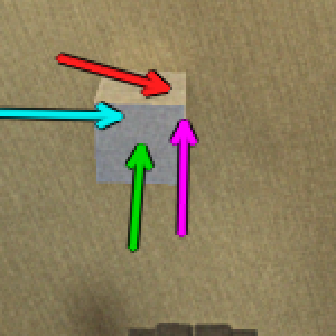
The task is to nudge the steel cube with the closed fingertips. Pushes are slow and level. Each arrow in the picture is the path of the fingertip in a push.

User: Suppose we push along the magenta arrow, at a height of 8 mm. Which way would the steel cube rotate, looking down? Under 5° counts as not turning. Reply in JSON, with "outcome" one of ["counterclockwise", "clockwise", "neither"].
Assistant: {"outcome": "counterclockwise"}

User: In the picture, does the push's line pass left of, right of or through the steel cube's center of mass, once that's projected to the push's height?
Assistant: Right of it

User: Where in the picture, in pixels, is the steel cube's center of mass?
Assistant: (142, 126)

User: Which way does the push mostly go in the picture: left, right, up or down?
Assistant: up

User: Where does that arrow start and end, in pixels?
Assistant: From (181, 233) to (184, 123)
